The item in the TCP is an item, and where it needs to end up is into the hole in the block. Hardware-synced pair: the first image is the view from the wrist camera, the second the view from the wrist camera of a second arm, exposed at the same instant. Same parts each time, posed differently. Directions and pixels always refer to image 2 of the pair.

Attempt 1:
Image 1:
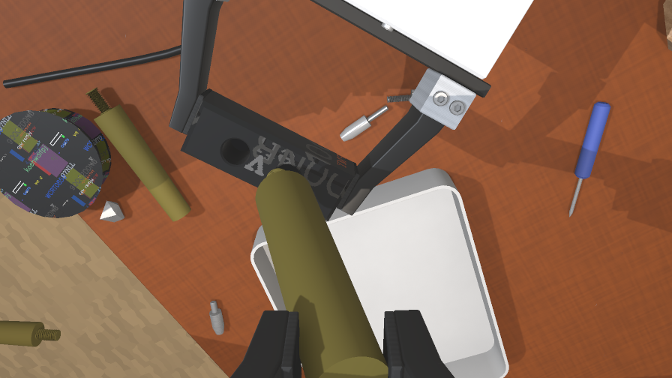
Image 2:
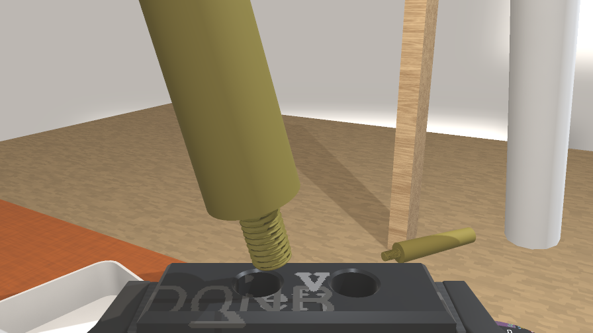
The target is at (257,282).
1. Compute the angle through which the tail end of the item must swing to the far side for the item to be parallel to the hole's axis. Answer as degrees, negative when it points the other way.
+5.3

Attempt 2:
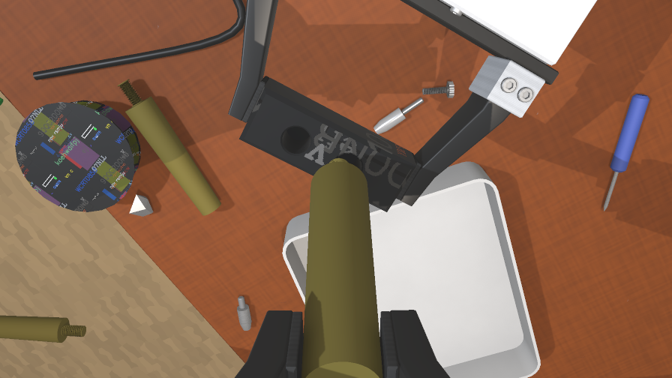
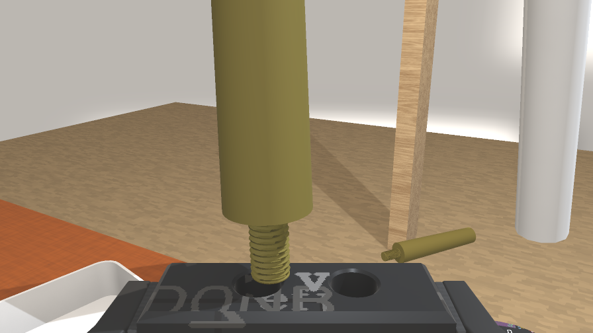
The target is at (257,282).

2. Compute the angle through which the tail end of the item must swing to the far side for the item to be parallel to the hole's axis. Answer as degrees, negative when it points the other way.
-2.0

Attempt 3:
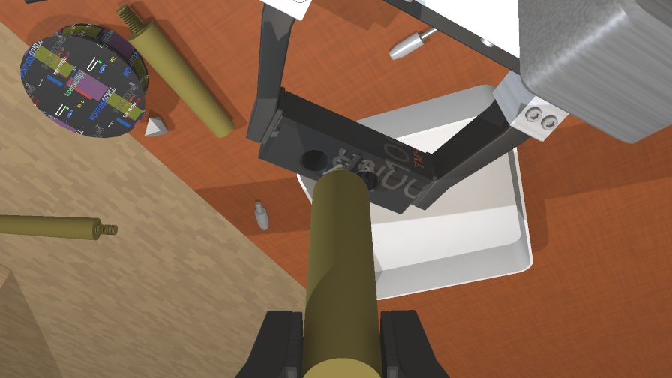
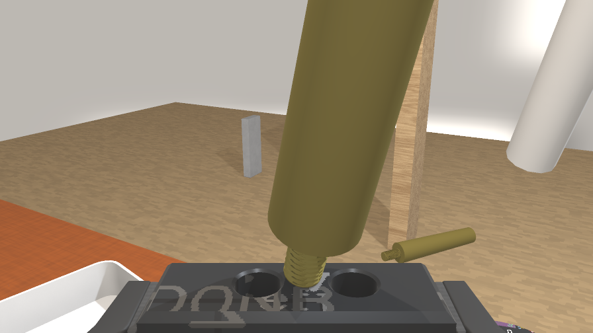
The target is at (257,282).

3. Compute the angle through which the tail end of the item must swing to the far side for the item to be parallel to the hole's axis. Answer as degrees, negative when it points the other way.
+18.9

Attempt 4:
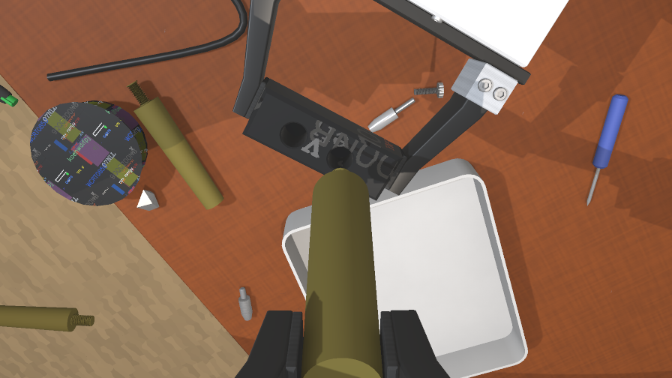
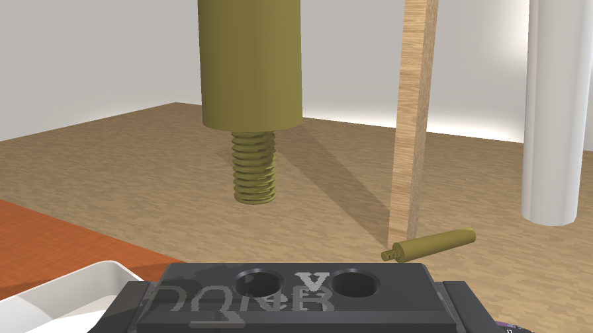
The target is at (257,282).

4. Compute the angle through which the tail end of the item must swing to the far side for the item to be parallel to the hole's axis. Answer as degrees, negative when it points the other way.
0.0
